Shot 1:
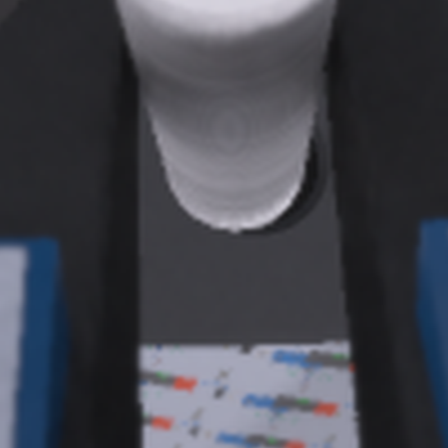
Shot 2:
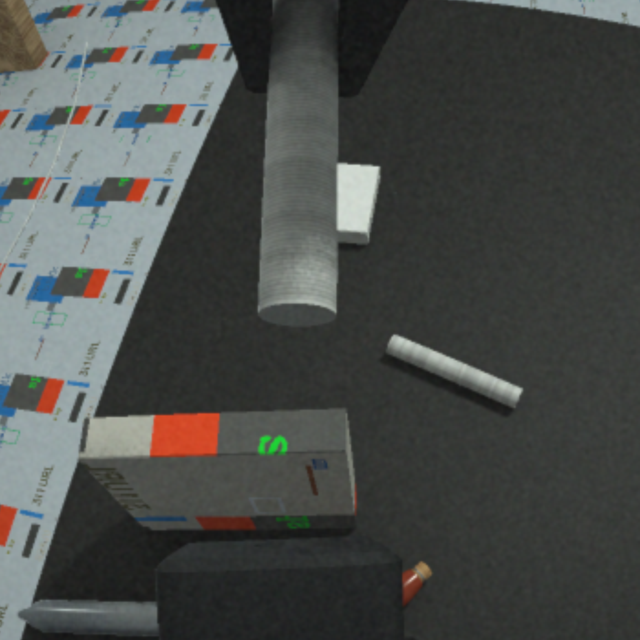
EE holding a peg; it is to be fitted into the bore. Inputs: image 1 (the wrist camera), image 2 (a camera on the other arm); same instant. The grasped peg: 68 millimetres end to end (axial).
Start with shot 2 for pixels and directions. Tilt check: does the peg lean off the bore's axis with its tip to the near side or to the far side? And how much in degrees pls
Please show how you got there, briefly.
Tip at (297,315)
50 mm back along its center line: (304,15)
If it were straight, that would be at (282,2)
The difference has a component of 12.5 px to the far side
At about 3.75 px/mm, that's 12.5 / 3.75 = 3.3 mm
Its rear end leans asin(3.3 / 50) = 4° that way, so its tip points to the near side
So: near side, 4°
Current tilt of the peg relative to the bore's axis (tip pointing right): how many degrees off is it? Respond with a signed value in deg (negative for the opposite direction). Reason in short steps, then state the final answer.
Tip at (297,315)
50 mm back along its center line: (304,15)
If it were straight, that would be at (282,2)
The difference has a component of 21.7 px right
At about 6.57 px/mm, that's 21.7 / 6.57 = 3.3 mm
Its rear end leans asin(3.3 / 50) = 4° that way, so its tip points left
So: -4
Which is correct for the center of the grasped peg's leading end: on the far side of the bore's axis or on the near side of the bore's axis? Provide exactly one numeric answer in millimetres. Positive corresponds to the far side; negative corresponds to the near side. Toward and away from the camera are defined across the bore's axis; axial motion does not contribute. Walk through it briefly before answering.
Tip at (297,315), bore at (304,543)
Gap along the axis ≈ 29.5 mm
Pushed straight in, it lands at (307,545)
Its miss has a component of 1.6 px to the near side
Scale that way ≈ 0.63 px/mm
Offset = 1.6 / 0.63 = 2.5 mm
So: -2.5
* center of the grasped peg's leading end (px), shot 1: (235,163)
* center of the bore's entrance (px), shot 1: (257,164)
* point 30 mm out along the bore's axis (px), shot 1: (231,128)
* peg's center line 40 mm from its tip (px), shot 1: (229,46)
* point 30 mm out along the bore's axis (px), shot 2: (295,316)
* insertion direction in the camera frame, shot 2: [0.04, 1.00, -0.05]
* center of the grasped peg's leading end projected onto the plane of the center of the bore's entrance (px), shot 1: (259,192)
